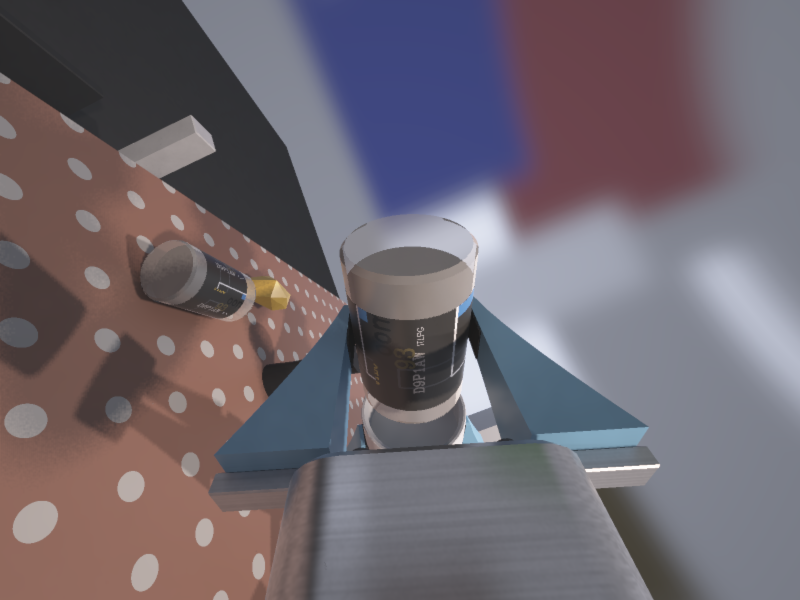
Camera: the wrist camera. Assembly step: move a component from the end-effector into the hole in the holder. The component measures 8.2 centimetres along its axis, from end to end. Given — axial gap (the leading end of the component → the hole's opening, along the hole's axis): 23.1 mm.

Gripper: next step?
It's lined up and straight, so guide it straight in.
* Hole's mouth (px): (413, 407)
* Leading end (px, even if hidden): (411, 381)
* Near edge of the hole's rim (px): (414, 452)
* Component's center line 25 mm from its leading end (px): (411, 348)
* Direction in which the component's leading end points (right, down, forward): [0.06, 0.77, 0.63]
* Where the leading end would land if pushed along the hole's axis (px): (412, 407)
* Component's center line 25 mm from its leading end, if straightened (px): (411, 348)
